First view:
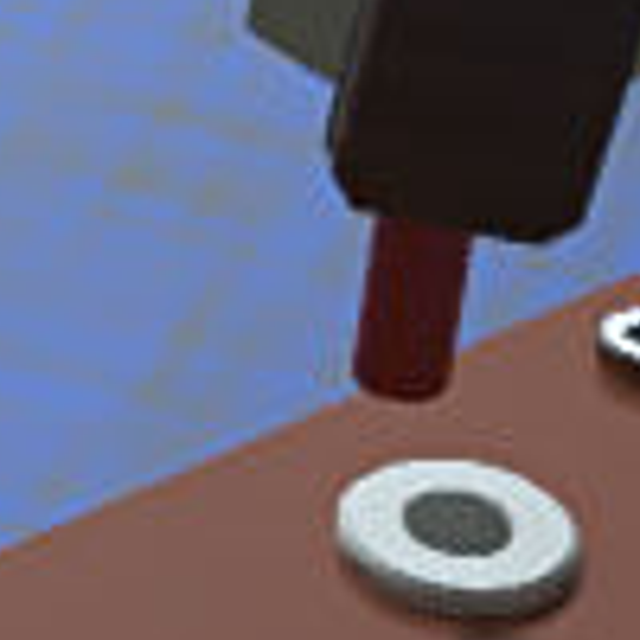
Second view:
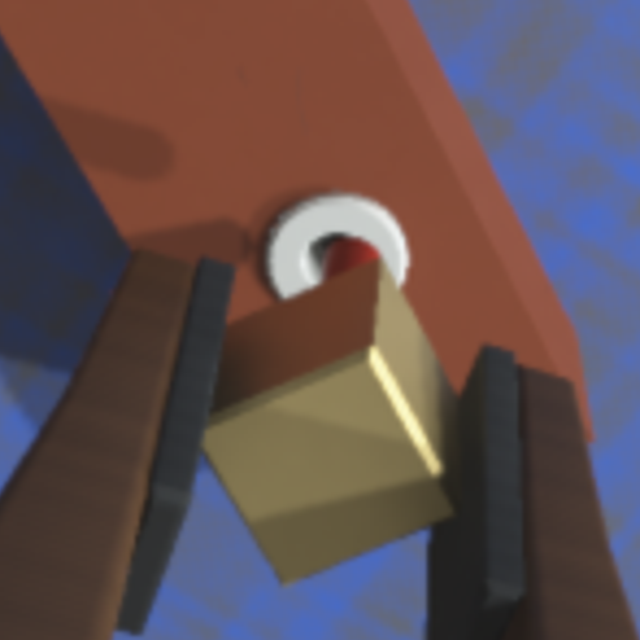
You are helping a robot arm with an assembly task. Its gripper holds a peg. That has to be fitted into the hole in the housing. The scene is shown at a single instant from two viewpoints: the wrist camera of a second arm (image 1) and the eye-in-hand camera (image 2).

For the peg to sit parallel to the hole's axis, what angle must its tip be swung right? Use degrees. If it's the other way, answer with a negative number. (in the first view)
0
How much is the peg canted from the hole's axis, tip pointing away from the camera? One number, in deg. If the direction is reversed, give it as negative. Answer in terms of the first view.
+2
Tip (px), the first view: [399, 379]
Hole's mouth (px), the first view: [459, 523]
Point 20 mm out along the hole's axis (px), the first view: [523, 141]
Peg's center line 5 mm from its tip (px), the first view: [414, 286]
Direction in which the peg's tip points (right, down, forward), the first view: [-0.06, 0.79, 0.60]
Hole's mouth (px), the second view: [336, 263]
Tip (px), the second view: [353, 263]
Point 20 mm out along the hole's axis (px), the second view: [326, 387]
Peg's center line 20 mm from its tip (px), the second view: [336, 391]
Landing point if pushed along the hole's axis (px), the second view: [355, 224]
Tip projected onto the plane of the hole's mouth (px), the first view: [379, 509]
